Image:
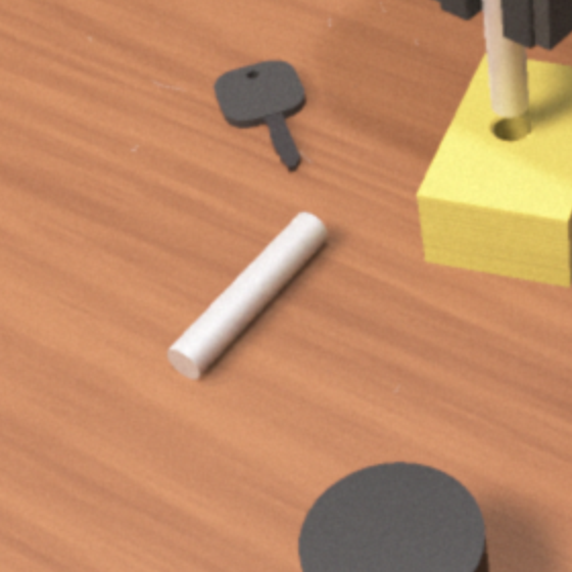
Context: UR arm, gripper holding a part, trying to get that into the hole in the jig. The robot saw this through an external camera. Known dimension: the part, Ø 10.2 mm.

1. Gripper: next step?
It's lined up and straight, so guide it straight in.
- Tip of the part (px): (510, 104)
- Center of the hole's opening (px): (511, 126)
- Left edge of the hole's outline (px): (492, 127)
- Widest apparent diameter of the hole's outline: 39 px
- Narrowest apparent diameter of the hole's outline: 25 px
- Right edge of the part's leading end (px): (529, 102)
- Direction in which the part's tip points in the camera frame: [0.04, 0.68, 0.74]
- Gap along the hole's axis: 8 mm
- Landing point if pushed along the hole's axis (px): (511, 126)
